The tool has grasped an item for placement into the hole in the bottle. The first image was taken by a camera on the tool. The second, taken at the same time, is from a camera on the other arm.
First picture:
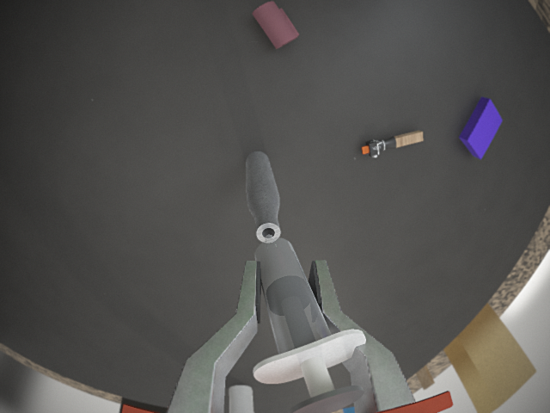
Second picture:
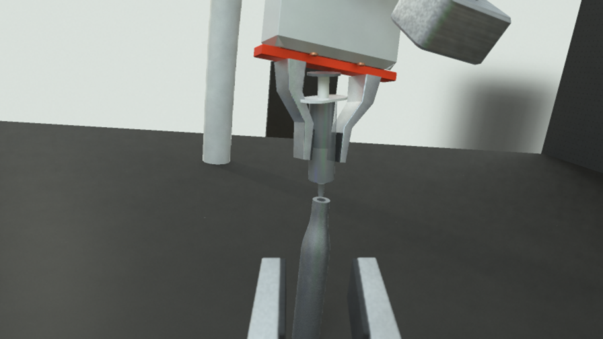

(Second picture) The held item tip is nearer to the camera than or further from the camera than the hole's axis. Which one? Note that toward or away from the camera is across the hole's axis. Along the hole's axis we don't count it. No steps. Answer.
further

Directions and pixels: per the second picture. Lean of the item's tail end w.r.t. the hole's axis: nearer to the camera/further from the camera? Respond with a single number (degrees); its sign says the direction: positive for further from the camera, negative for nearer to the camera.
-2.9

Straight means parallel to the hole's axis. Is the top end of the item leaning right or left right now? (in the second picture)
Left
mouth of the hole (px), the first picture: (268,233)
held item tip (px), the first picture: (268,237)
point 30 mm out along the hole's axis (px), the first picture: (275,276)
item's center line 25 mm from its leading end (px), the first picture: (280,272)
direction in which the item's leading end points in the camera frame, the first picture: [-0.21, -0.46, 0.86]
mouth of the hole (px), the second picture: (321,199)
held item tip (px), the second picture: (320,196)
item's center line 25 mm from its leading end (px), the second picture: (321,160)
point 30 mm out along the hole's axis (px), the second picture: (326,156)
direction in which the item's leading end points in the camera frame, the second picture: [-0.01, 0.95, 0.31]
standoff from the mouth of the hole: 2.0 mm
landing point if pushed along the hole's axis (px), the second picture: (320,199)
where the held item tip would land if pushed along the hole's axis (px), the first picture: (268,235)
